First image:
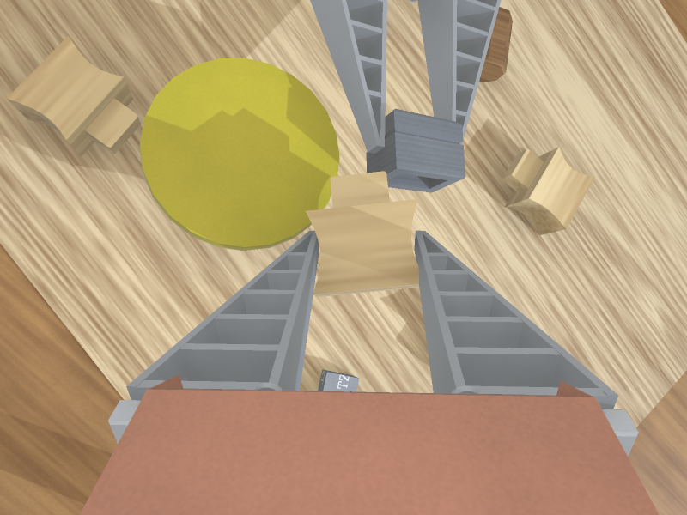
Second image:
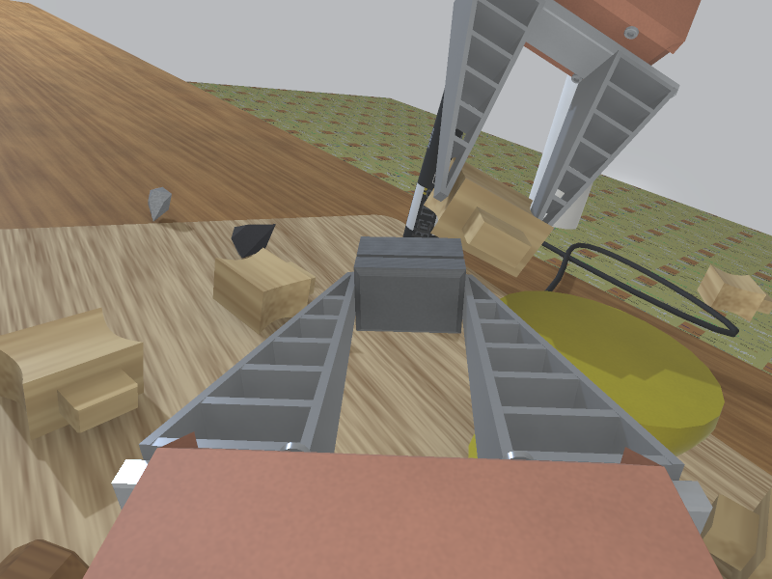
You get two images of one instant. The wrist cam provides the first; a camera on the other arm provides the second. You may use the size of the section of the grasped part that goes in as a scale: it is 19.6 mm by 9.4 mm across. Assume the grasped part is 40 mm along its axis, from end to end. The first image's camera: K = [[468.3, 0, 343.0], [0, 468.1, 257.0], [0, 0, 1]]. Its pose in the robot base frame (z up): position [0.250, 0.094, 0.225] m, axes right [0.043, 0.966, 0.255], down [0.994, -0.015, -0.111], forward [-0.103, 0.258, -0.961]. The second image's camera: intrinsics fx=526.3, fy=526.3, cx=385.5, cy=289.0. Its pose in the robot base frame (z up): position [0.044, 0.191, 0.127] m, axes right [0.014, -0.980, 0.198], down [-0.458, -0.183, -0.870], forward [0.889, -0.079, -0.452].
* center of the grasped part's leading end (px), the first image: [358, 177]
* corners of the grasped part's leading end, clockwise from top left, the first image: [331, 176], [384, 170], [383, 178], [333, 183]
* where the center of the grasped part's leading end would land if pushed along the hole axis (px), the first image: [357, 166]
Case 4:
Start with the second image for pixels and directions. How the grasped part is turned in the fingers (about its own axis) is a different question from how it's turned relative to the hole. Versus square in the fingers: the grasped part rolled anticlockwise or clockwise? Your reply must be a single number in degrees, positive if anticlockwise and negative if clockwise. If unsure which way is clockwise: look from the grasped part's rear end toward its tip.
0
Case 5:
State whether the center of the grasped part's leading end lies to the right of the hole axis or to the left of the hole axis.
right
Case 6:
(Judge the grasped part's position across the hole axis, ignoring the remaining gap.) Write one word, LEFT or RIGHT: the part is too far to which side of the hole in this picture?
RIGHT
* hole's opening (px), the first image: [415, 181]
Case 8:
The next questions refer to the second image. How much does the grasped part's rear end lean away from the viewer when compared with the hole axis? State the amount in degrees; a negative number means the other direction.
-1
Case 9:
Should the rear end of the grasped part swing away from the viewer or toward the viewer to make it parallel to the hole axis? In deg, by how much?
away, 1 degree
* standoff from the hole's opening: 4.0 mm
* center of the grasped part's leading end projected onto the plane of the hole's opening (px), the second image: [501, 250]
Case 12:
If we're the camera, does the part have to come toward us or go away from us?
away from us
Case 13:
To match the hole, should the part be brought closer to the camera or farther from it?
Farther
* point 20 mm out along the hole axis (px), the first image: [418, 230]
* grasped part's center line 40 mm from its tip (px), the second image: [478, 203]
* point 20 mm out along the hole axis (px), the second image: [410, 242]
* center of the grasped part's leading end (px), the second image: [500, 245]
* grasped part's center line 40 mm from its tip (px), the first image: [369, 289]
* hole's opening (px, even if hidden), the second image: [409, 267]
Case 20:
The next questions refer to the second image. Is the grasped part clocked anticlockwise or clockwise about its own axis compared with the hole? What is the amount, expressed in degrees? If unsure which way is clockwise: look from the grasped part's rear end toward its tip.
anticlockwise, 29 degrees
